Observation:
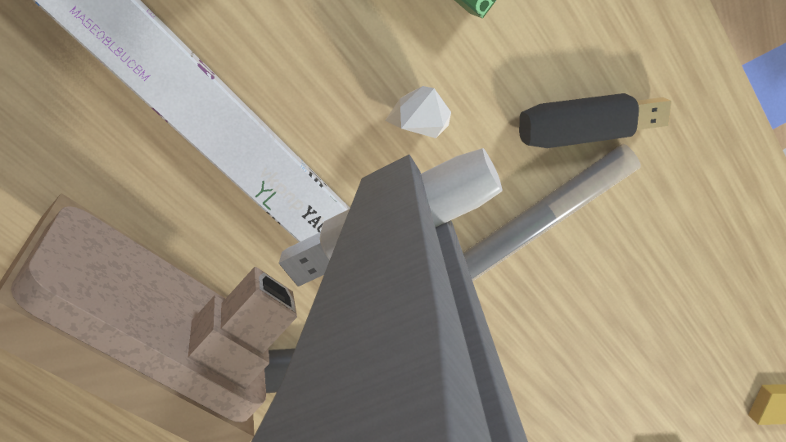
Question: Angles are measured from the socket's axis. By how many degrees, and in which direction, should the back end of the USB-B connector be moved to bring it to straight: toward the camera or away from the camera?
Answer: 9.7°, away from the camera
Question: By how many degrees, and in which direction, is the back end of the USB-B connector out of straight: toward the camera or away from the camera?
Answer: 9.7°, toward the camera
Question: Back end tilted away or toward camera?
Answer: toward
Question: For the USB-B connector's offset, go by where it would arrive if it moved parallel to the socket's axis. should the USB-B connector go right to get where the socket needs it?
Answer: yes
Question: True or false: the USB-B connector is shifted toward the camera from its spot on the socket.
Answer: False
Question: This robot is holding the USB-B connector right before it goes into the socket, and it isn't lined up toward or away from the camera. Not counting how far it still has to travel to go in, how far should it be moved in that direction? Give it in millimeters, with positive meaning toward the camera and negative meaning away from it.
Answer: +1.4 mm
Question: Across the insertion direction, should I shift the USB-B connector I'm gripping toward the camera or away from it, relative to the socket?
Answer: I should shift it toward the camera.
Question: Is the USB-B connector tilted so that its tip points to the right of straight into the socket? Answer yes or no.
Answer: no
